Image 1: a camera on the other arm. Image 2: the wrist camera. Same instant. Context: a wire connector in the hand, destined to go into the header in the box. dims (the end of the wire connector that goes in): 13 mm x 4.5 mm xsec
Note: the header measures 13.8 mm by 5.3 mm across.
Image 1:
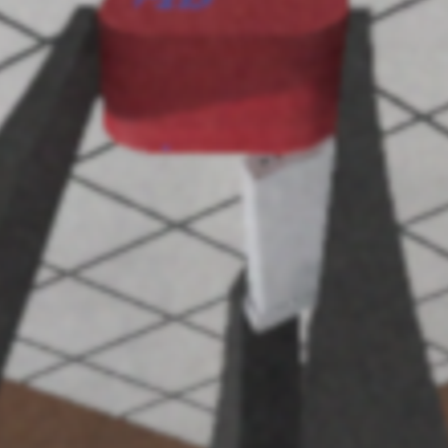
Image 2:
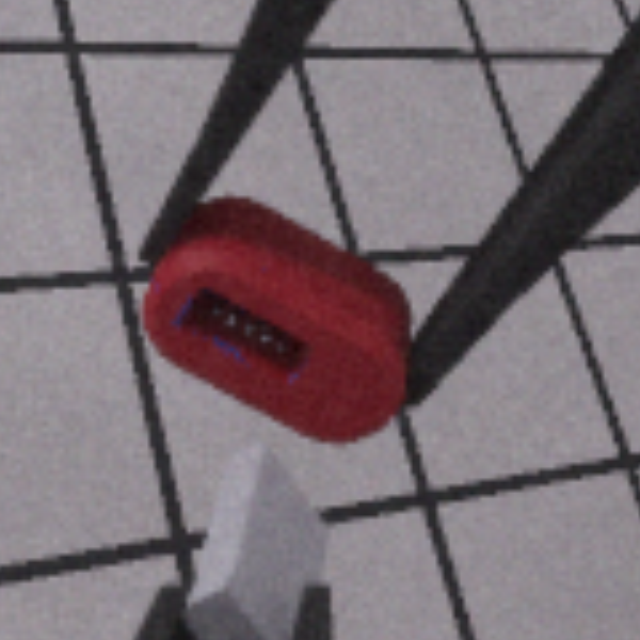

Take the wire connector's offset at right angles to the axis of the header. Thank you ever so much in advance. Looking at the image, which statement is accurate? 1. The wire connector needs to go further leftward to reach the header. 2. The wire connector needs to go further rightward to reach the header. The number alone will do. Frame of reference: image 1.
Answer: 1
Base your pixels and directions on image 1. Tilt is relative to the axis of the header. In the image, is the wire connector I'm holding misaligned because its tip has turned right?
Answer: No
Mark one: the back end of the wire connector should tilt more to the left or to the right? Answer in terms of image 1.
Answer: left
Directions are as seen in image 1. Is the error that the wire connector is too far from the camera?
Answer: Yes
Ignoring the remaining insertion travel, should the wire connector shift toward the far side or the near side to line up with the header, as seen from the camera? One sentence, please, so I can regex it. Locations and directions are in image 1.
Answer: It should shift toward the near side.
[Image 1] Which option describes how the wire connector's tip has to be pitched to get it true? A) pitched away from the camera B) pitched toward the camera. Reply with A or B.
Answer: A
